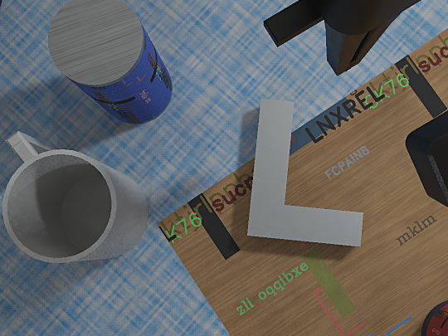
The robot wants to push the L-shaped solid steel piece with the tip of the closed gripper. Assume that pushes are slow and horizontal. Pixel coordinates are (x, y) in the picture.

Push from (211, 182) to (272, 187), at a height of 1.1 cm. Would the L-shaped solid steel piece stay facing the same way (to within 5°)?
Yes
